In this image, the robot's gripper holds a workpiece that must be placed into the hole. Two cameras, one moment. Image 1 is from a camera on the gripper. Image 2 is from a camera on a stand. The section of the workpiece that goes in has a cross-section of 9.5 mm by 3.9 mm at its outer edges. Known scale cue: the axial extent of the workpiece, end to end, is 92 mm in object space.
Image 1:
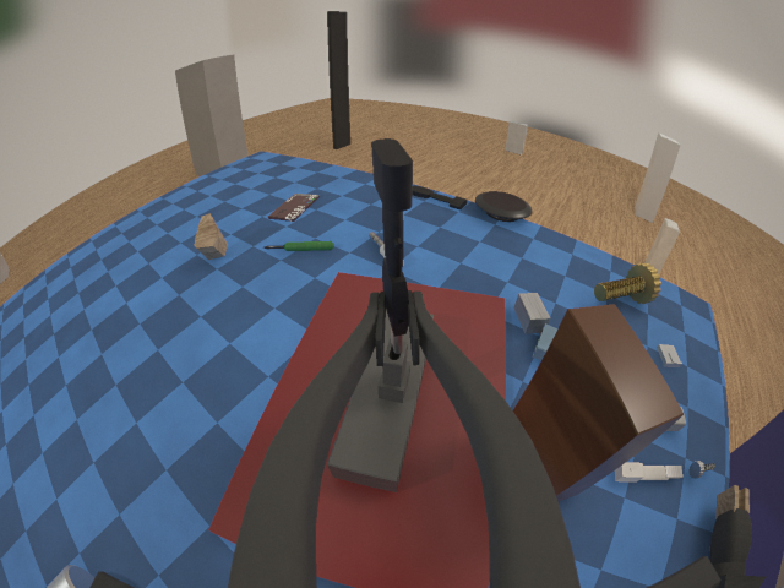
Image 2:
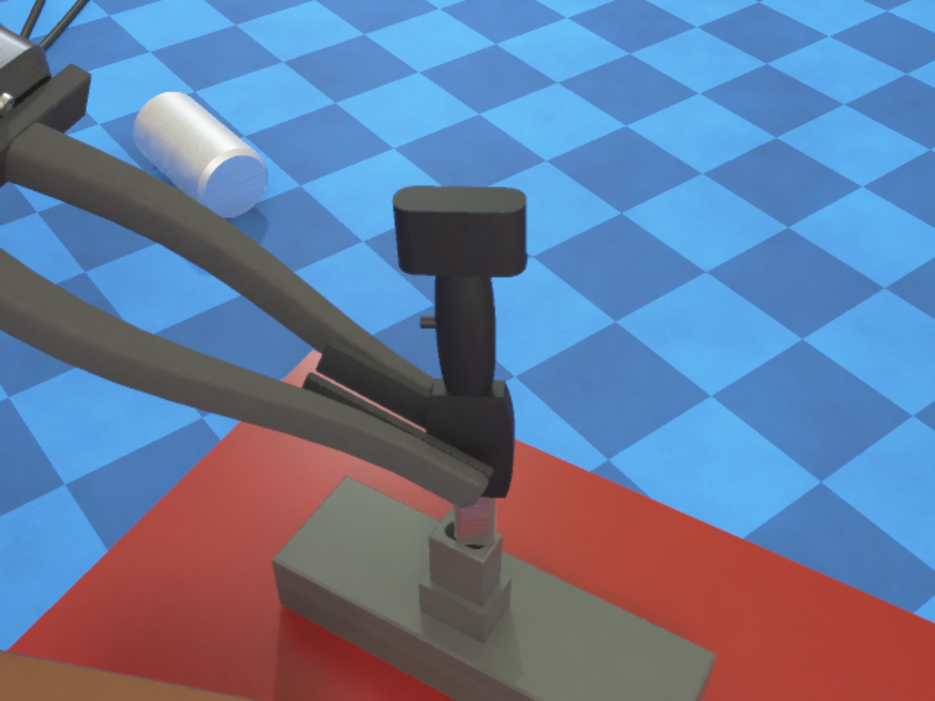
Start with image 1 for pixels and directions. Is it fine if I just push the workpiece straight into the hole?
No. Swing the workpiece's tail end 2 degrees to the right and 3 degrees away from the viewer, pivoting on its lower end. Roll it 25 degrees clockwise, as seen from its tail end. Shift the workpiece 3 mm toward the viewer. Then push it straight in.

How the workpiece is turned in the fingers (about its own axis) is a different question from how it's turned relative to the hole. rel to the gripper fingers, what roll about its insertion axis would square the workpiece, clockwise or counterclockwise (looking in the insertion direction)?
clockwise

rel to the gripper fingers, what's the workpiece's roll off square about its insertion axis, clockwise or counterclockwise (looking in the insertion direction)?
counterclockwise

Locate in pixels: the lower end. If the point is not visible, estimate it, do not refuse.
[396, 346]

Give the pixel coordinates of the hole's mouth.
[395, 351]

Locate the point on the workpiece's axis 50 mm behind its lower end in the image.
[394, 262]

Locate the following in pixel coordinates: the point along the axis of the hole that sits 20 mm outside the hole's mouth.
[396, 321]

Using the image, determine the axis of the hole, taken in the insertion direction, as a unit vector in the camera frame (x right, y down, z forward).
[-0.01, 0.74, 0.67]

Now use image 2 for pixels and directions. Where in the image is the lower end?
[476, 538]

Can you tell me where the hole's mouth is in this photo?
[465, 534]

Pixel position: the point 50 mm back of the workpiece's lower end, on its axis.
[468, 376]

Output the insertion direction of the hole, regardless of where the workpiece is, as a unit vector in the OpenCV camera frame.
[-0.01, 0.72, 0.69]

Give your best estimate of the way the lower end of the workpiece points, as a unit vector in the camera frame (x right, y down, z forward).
[0.03, 0.76, 0.65]

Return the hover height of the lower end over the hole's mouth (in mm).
0 mm

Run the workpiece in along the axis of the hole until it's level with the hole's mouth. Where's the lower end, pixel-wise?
[475, 539]

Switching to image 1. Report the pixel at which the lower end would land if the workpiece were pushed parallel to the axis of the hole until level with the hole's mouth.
[396, 346]

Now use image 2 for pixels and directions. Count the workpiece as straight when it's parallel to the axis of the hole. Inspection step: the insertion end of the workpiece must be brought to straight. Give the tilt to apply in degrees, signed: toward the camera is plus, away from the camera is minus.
-3°

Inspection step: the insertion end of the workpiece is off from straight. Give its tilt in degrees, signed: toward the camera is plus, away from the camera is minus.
3°
